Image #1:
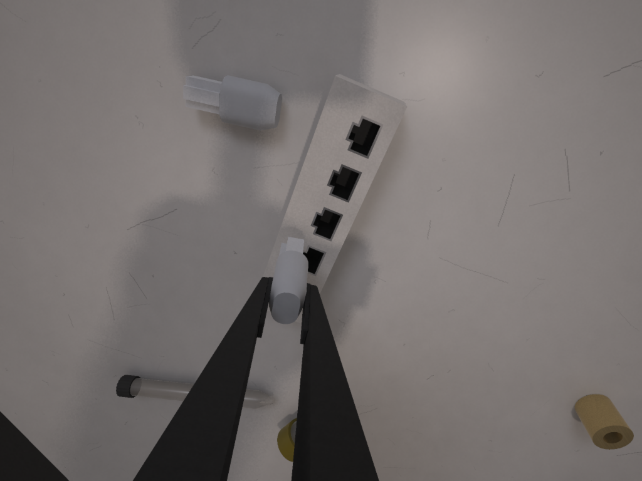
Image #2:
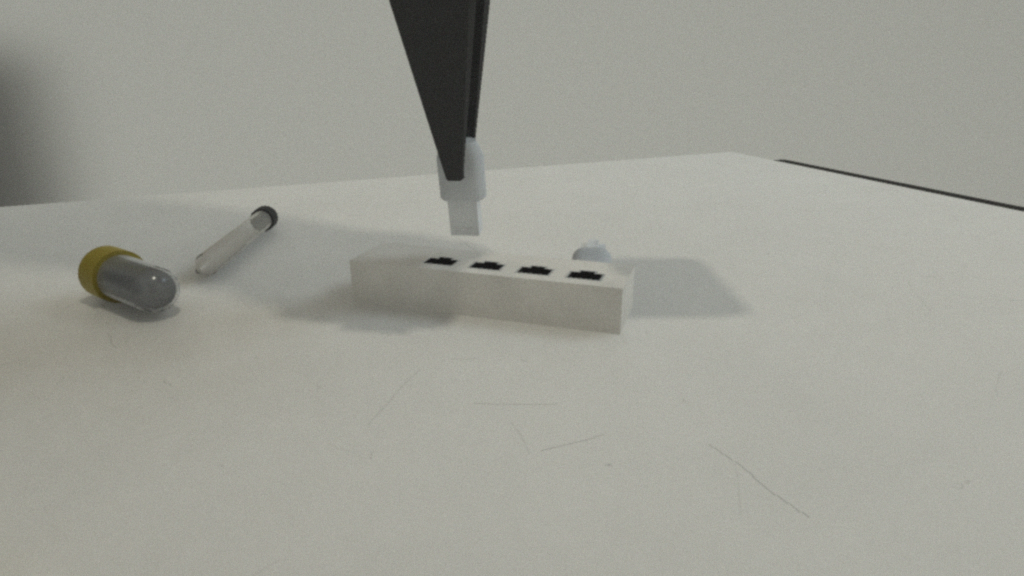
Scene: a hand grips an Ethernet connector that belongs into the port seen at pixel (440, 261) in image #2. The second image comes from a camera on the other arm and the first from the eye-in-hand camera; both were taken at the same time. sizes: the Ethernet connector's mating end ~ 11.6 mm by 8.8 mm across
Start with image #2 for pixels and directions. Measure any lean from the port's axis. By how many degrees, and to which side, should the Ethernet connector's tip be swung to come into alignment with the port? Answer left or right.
3 degrees, left

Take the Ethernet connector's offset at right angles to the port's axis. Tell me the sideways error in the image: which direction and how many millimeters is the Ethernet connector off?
Right, 10.8 mm

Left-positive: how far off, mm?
-10.8 mm

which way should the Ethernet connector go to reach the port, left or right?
left

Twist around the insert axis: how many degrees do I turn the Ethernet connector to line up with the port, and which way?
9°, clockwise

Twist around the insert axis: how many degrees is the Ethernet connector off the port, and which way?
9°, counterclockwise

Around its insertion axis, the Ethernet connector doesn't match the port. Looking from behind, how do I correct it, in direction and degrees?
Clockwise by 9°

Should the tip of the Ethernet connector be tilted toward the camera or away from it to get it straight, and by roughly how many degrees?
Toward the camera, 7°

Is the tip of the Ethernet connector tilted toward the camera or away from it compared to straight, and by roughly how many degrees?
Away from the camera, 7°

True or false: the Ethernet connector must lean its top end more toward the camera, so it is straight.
False

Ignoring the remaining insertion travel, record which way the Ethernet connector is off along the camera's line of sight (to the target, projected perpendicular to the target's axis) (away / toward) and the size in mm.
Away, 5.3 mm
